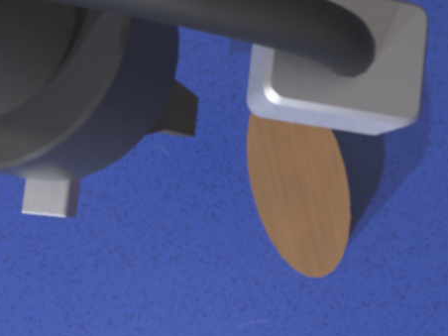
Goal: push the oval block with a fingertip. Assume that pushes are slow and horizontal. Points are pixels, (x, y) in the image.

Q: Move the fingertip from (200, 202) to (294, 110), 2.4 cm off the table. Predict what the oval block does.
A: It slides, and turns clockwise by about 35° (seen from above).
